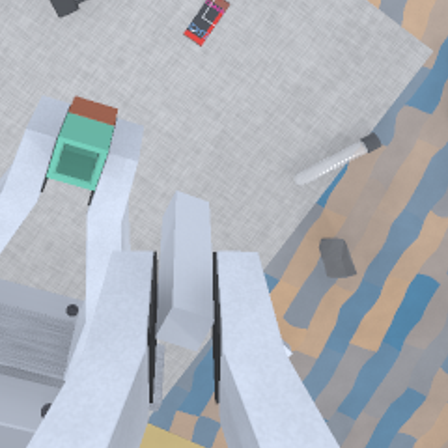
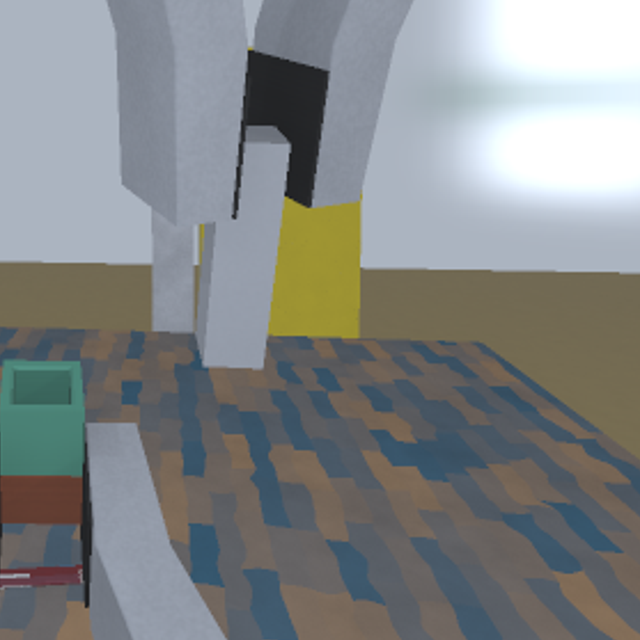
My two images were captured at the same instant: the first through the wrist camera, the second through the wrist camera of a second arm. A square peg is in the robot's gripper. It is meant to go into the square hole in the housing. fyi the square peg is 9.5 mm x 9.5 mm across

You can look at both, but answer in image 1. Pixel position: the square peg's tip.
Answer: (185, 209)

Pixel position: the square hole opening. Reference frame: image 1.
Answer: (76, 164)

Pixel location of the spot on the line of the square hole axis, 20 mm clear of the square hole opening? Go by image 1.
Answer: (61, 212)

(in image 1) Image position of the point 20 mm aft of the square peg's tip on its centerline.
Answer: (185, 264)

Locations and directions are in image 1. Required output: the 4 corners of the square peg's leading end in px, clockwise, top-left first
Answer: (176, 190), (209, 202), (194, 228), (162, 217)

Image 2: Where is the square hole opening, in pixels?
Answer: (41, 384)

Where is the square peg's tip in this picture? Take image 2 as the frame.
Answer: (227, 350)

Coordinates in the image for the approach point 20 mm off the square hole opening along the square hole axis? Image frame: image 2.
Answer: (42, 279)

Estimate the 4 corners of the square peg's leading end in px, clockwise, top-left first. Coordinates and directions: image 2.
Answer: (195, 334), (250, 336), (262, 369), (203, 366)

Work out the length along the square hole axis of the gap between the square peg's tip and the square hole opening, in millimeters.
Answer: 7

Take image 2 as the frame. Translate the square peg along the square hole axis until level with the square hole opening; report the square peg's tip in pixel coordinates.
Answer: (224, 383)

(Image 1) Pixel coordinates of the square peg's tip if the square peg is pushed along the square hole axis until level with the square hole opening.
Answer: (185, 194)

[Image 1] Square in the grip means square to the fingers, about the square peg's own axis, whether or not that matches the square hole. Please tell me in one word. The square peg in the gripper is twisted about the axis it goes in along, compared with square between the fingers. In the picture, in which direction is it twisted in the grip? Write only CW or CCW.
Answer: CW

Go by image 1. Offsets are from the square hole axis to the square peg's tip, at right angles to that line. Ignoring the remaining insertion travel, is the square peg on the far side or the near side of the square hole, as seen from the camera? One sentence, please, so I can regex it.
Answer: It is on the far side.

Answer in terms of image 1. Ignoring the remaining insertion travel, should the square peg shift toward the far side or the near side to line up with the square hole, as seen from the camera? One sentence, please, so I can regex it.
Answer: It should shift toward the near side.

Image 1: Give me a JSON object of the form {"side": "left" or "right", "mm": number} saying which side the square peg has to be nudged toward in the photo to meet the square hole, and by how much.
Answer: {"side": "left", "mm": 31}

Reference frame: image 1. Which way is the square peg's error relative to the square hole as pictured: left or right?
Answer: Right

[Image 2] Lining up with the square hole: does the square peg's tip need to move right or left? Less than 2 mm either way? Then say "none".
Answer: Left
